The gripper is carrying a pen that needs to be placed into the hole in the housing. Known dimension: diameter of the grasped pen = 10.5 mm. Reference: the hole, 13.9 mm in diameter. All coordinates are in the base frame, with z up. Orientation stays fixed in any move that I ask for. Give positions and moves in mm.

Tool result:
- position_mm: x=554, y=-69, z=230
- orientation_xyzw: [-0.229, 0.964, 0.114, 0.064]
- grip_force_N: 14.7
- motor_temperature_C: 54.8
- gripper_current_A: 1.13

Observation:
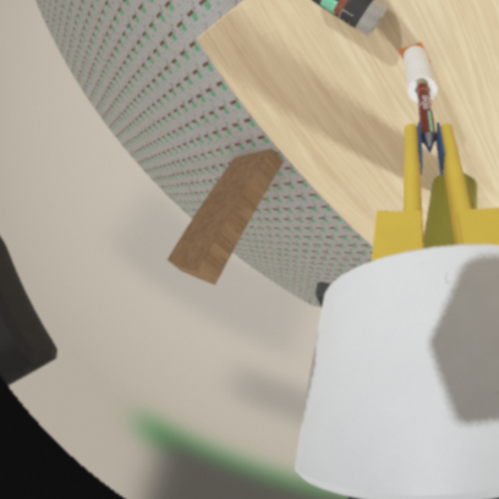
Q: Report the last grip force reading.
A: 14.7 N
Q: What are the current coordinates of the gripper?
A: x=554, y=-69, z=230
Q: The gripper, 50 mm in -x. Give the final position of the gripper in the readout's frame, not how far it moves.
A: x=504, y=-69, z=230
